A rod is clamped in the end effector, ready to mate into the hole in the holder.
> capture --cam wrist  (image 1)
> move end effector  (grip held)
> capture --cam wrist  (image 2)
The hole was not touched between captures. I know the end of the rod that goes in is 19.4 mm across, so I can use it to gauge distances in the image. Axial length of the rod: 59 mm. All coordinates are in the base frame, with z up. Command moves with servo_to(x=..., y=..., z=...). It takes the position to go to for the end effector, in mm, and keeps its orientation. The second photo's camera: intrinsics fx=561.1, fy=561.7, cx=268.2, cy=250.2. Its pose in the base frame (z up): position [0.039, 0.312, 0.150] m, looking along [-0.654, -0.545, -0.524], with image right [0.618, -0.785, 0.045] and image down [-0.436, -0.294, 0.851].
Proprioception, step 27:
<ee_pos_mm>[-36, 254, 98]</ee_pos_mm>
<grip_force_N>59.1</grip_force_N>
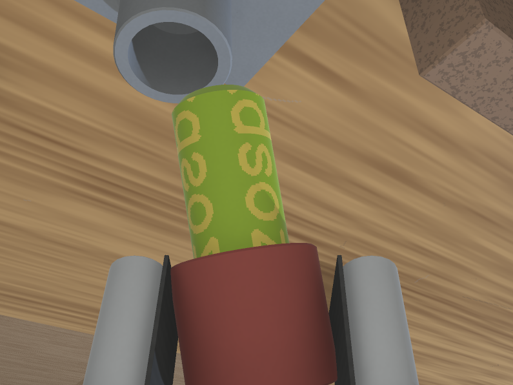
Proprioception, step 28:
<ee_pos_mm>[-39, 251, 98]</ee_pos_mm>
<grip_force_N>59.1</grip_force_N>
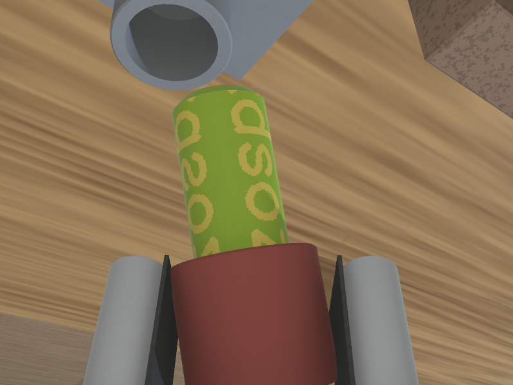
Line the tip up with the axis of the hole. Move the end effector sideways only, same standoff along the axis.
servo_to(x=-45, y=259, z=98)

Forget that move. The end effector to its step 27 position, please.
servo_to(x=-36, y=254, z=98)

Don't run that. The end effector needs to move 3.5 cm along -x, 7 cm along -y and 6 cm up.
servo_to(x=-74, y=181, z=158)
